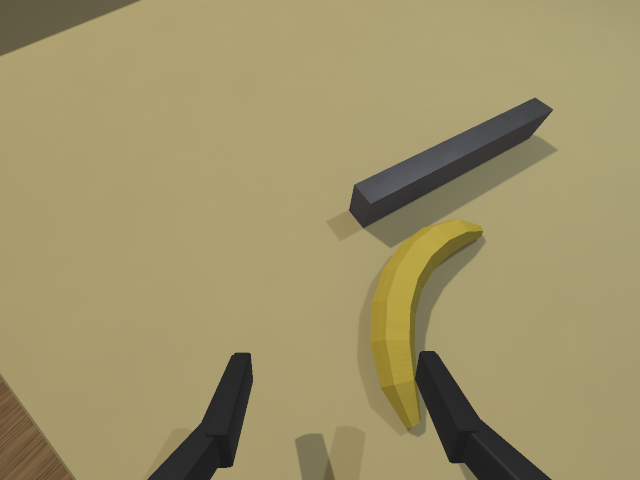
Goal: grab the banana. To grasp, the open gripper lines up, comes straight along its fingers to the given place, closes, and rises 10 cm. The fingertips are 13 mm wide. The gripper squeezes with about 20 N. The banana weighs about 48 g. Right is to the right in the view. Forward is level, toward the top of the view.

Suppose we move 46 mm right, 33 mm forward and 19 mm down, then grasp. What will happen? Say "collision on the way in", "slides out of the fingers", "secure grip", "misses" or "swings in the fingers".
slides out of the fingers

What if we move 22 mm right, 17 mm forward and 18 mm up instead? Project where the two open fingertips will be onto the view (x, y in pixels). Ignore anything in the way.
(304, 314) and (478, 314)

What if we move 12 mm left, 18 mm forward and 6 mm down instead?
(233, 326) and (381, 326)

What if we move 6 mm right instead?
(266, 367) and (430, 365)

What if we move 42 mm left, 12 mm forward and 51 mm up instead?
(67, 303) and (319, 302)

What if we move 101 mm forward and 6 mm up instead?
(271, 172) and (390, 173)
